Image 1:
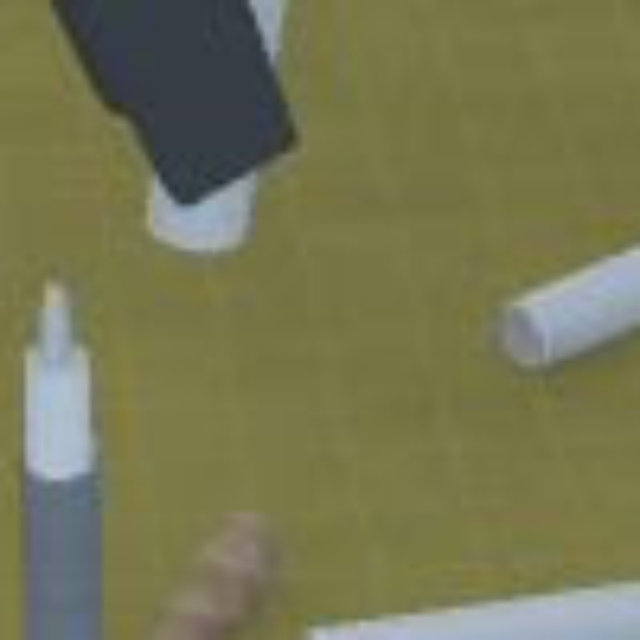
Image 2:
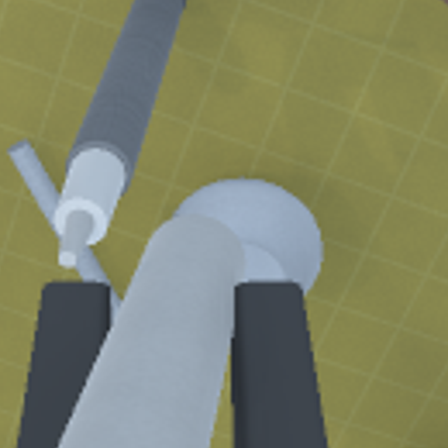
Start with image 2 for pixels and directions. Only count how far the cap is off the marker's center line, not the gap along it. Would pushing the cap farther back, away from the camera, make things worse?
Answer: No

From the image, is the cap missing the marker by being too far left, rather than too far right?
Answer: No

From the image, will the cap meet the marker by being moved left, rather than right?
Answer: Yes

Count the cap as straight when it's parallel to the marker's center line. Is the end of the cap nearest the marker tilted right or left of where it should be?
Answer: right

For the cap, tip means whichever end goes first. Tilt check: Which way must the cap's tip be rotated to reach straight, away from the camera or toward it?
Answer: The tip must be rotated 9.8° toward the camera.

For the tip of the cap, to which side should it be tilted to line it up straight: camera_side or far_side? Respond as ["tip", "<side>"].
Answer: ["tip", "camera_side"]

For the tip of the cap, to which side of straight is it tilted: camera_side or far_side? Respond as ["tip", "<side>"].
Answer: ["tip", "far_side"]
